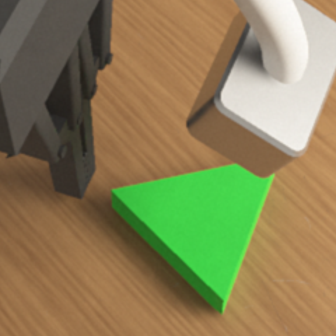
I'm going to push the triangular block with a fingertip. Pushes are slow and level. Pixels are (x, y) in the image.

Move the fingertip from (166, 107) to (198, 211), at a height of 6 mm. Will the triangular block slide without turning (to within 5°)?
Yes.
